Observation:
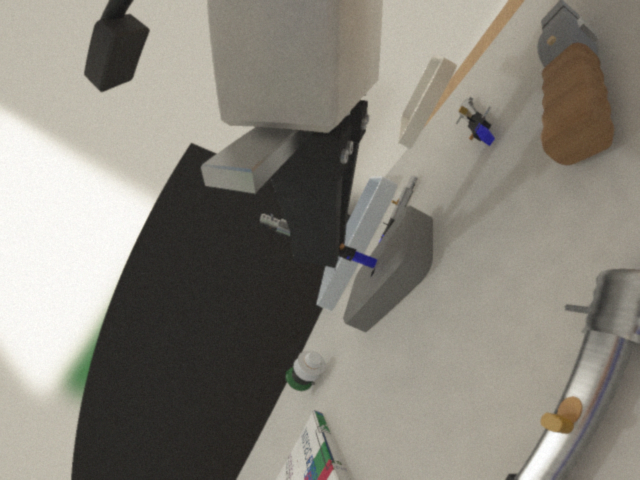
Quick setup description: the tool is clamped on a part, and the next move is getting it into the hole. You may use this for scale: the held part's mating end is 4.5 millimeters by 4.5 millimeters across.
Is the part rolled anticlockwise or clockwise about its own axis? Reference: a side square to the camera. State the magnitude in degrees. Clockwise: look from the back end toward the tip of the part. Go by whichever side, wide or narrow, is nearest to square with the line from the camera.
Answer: Hard to tell from this view: somewhere between 27° clockwise and 30° anticlockwise. A closer look or another angle would help.
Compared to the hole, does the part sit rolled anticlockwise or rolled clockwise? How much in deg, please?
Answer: Unclear from this view: somewhere between 34° clockwise and 23° anticlockwise. I'd look again from closer, or from another side.
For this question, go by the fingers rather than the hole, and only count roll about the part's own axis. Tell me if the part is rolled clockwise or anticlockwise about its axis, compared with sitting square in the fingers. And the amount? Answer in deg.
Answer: Hard to tell from this view: probably between 69° clockwise and 13° clockwise. I'd look again from closer, or from another side.
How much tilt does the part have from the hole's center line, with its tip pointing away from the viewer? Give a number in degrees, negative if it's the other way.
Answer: -3
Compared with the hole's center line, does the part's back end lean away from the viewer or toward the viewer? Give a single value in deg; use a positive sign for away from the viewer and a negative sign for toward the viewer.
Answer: +3
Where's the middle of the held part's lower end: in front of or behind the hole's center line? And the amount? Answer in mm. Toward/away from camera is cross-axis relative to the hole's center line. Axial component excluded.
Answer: Hard to tell from this view: somewhere between 6.0 mm in front and 5.0 mm behind. A closer look or another angle would help.
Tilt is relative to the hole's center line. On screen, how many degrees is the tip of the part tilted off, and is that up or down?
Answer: 4°, up
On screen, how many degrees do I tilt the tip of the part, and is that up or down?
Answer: 4°, down
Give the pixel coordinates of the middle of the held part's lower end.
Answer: [375, 264]
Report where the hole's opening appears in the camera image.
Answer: [372, 272]
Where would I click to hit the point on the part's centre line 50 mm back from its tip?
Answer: [290, 230]
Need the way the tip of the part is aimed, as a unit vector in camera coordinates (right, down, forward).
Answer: [0.93, 0.36, -0.04]
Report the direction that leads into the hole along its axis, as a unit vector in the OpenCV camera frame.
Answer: [0.90, 0.43, 0.01]
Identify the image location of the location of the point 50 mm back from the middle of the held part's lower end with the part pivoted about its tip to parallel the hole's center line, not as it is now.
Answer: [292, 224]
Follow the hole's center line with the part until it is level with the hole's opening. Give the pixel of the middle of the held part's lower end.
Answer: [375, 264]
